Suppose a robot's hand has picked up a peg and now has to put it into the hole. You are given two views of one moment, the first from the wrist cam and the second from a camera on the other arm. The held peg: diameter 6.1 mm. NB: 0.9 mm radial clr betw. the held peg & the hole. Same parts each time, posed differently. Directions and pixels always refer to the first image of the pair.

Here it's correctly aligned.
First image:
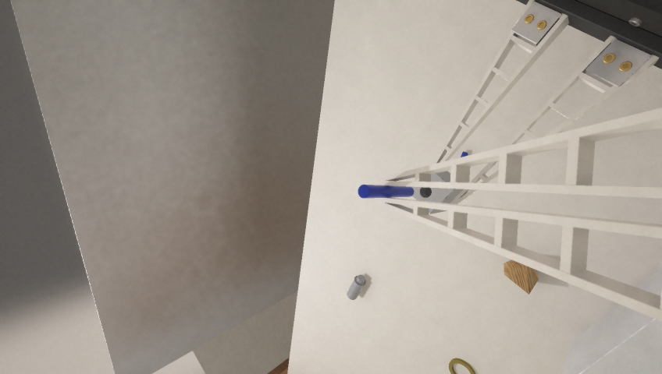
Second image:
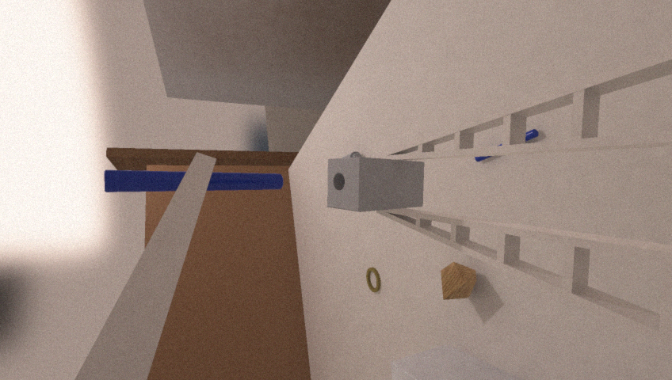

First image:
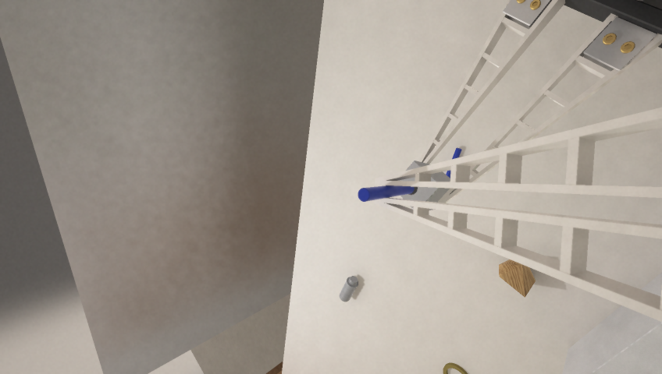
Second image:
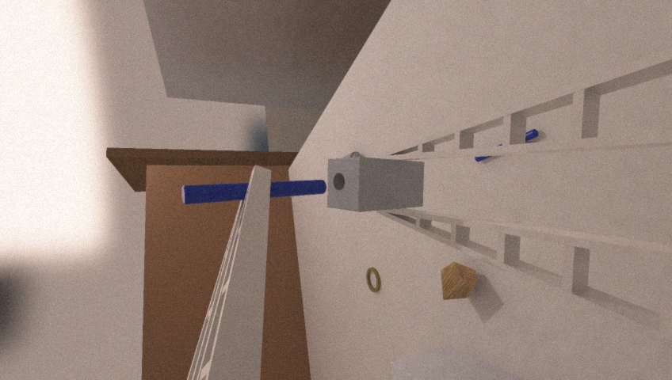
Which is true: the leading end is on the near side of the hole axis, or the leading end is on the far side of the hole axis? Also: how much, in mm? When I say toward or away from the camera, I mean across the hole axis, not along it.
3 mm to the near side

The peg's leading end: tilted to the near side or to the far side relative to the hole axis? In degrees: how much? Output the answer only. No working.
0 degrees

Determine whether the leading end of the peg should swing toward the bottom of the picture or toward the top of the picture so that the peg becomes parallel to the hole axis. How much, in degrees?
4 degrees down
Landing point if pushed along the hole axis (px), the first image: [415, 188]
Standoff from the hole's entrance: 10 mm
